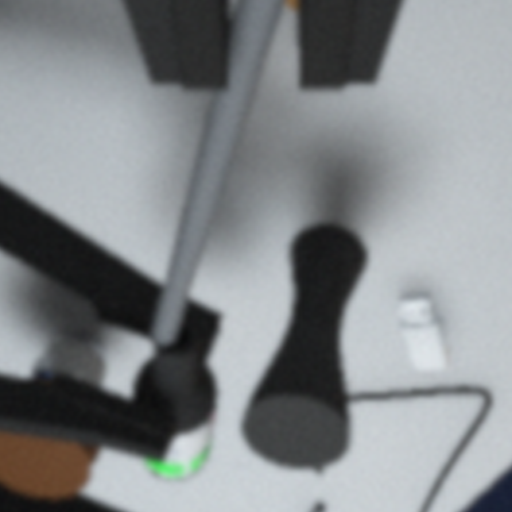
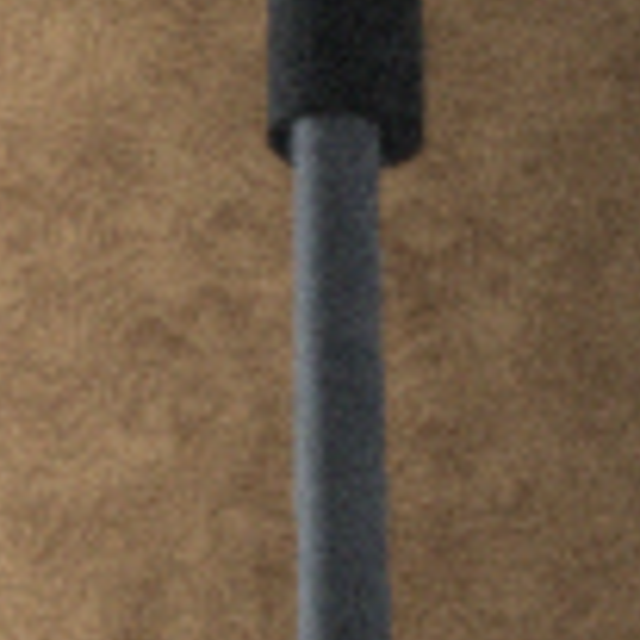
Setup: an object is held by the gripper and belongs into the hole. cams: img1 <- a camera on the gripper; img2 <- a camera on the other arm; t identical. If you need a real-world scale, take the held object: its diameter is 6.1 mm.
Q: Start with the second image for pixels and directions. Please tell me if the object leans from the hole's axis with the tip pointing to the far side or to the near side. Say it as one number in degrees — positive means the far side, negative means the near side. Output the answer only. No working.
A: -6.0
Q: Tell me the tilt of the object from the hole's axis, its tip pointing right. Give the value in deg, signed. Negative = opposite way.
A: -0.9
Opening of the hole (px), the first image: (175, 334)
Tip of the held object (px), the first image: (164, 332)
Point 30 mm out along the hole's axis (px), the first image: (176, 287)
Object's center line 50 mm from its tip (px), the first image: (187, 252)
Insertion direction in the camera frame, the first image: [-0.09, 0.43, 0.90]
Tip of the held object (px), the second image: (335, 129)
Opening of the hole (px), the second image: (346, 141)
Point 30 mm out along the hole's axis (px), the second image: (348, 550)
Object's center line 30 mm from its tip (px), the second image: (343, 555)
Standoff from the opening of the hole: 0 mm
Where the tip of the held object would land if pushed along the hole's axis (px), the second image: (335, 124)
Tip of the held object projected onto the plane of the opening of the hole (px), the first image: (164, 333)
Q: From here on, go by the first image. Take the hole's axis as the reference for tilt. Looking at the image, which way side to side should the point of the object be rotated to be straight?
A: Right
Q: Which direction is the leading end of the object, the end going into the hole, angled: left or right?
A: left
